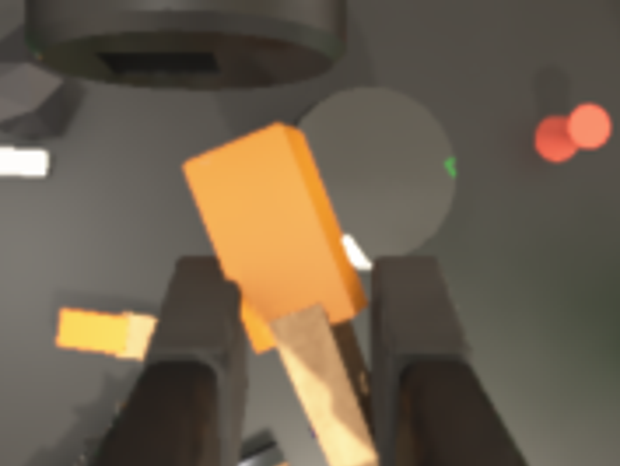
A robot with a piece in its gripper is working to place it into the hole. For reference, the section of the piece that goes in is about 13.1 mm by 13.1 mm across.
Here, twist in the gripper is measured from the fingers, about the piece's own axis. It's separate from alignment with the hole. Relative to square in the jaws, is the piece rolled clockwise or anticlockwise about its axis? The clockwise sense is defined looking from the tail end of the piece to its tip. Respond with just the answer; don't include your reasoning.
Anticlockwise
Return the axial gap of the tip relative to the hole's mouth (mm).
9.8
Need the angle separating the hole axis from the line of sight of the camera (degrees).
79
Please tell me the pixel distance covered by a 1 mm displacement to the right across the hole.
8.2
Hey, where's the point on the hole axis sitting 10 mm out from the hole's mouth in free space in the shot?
[162, 145]
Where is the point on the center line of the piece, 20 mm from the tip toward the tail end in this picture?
[301, 294]
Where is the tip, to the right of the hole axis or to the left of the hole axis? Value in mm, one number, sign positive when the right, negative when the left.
10.1
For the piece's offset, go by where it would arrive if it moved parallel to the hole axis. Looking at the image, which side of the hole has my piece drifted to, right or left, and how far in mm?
Right, 10.1 mm
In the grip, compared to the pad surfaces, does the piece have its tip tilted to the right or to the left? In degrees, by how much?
21 deg left
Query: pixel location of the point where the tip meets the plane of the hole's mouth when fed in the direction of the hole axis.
[243, 67]
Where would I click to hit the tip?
[243, 145]
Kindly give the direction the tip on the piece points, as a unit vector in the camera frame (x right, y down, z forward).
[-0.36, -0.93, -0.03]
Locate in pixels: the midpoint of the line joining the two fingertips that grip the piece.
[308, 326]
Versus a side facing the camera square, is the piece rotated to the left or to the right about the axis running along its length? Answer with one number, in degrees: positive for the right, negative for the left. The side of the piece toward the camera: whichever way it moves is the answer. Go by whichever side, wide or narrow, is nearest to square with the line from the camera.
-12
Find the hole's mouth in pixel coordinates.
[161, 64]
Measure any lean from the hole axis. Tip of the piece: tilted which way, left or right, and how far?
21° to the left
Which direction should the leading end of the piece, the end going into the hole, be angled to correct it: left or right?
right
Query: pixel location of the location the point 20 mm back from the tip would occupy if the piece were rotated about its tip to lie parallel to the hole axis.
[243, 305]
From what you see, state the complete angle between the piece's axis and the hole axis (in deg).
21
